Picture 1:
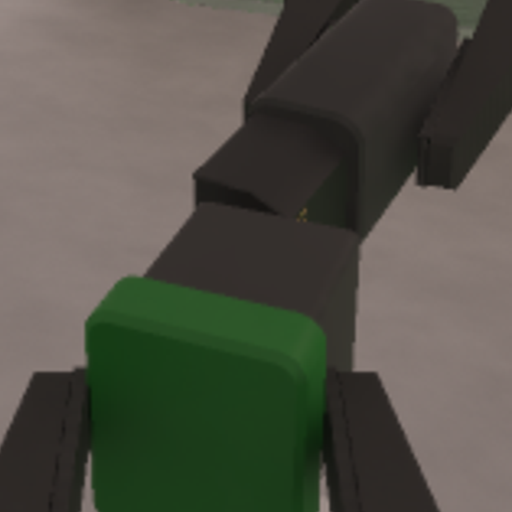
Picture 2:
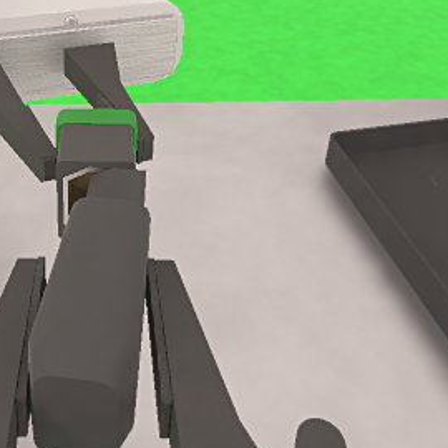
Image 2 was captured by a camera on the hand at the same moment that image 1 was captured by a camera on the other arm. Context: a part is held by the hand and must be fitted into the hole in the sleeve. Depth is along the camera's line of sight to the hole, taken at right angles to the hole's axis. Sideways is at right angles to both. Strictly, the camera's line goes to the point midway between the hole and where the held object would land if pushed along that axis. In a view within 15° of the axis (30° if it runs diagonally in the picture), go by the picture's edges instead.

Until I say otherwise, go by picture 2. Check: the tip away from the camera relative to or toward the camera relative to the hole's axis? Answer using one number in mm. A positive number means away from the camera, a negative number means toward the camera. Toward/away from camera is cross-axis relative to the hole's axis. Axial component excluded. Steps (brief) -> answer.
Picture 2: tip at (118, 199), hole at (95, 201)
Picture 1: tip at (241, 250), hole at (274, 304)
Let g be the gap along the axis, d the offset away from picture 2's camera, and s the offset to the right in picture 2
s ≈ 5.3 mm
In picture 2 it looks -0.6 mm out along the axis: 0.59 g + 0.81 d - 0.03 s = -0.6
In picture 1 it looks 3.2 mm out along the axis: 0.62 g - 0.73 d - 0.29 s = 3.2
Solving: g = 3.8 mm, d = -3.3 mm
Final answer: -3.3

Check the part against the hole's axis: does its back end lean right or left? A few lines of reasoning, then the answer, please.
Tip at (118, 199)
50 mm back along its center line: (83, 379)
If it were straight, that would be at (127, 399)
The difference has a component of 43.7 px left
At about 6.8 px/mm, that's 43.7 / 6.8 = 6.4 mm
Its back end leans asin(6.4 / 50) = 7° that way, so its tip points right
Final answer: left

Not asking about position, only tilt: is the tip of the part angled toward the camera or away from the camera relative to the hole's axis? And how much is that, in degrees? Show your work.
If it were straight, the part would be seen about 36° from end-on
It's seen about 32° from end-on
Its back end leans 36 - 32 = 4° toward the camera, so its tip points away from the camera
Final answer: away, 4°

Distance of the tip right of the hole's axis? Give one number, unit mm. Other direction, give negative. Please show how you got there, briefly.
Tip at (118, 199), hole at (95, 201)
Gap along the axis ≈ 3.7 mm
Pushed straight in, it lands at (117, 189)
Its miss has a component of 22.7 px right
Scale that way ≈ 4.31 px/mm
Offset = 22.7 / 4.31 = 5.3 mm
Final answer: 5.3
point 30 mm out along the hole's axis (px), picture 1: (347, 178)
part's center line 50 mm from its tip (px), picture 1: (401, 65)
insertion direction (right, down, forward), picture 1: [-0.37, 0.35, -0.86]
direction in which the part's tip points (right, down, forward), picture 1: [-0.49, 0.40, -0.78]
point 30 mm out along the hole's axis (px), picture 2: (93, 297)
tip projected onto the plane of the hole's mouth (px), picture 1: (229, 267)

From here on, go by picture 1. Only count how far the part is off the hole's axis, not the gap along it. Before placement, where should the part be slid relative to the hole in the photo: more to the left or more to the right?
It should be slid more to the right.

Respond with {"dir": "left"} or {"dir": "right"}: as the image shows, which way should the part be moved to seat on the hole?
{"dir": "right"}

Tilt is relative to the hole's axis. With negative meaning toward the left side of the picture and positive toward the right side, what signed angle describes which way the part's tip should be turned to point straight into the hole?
+5°

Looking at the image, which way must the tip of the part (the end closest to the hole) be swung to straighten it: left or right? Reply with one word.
right
